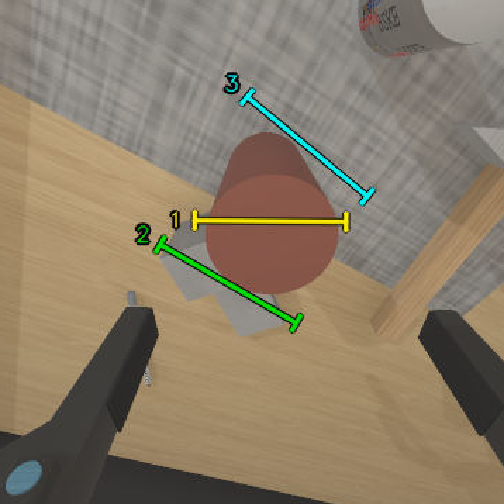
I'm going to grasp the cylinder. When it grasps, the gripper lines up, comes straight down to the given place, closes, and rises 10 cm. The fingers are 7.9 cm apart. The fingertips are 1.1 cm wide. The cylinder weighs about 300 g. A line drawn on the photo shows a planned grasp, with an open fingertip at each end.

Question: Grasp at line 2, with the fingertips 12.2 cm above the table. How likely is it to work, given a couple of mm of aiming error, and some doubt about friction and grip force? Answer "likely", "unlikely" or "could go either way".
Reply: unlikely
